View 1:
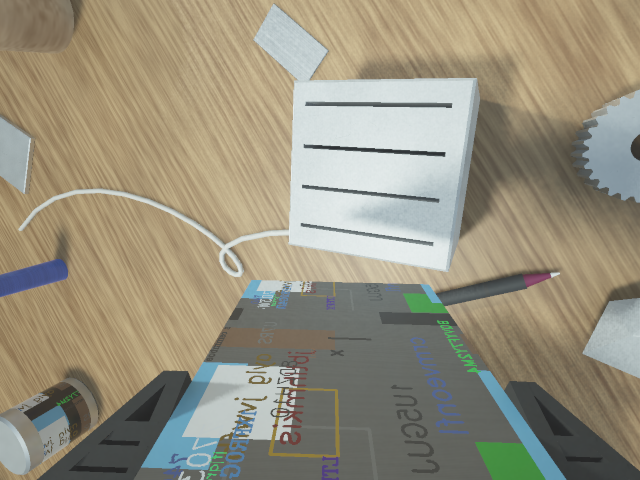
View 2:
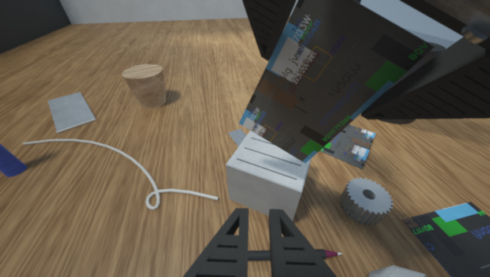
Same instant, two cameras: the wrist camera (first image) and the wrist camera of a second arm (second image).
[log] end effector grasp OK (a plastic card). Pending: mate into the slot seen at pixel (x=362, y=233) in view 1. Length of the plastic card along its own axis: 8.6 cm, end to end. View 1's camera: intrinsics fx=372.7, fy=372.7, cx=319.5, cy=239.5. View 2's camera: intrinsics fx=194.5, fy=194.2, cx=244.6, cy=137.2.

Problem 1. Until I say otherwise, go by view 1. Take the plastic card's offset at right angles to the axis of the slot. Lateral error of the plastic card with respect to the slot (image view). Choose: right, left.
Right
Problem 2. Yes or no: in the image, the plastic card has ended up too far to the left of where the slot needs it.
No
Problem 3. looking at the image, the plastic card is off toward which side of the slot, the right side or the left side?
the right side
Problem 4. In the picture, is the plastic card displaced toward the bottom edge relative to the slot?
Yes
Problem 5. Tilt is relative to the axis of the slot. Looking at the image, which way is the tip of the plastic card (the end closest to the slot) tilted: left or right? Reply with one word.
left
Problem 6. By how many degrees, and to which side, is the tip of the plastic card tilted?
22° to the left
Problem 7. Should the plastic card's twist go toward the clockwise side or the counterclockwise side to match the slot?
clockwise
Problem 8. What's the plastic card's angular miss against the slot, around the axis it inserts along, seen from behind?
2 degrees counterclockwise
